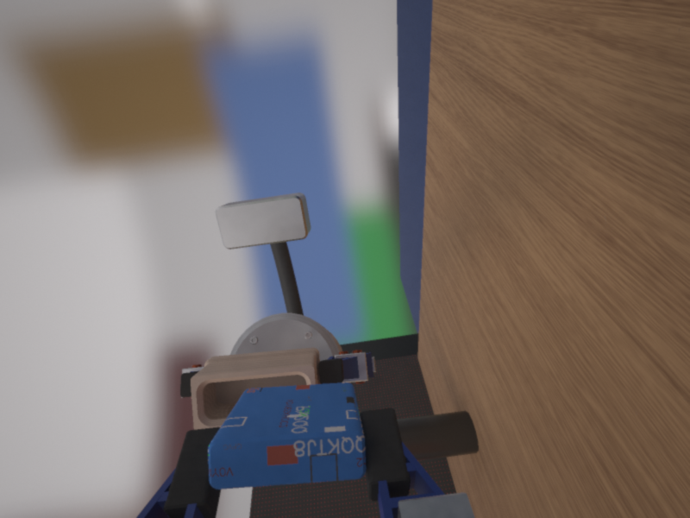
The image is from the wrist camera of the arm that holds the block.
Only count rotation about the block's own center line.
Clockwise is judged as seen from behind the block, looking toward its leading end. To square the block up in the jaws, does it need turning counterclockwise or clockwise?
counterclockwise
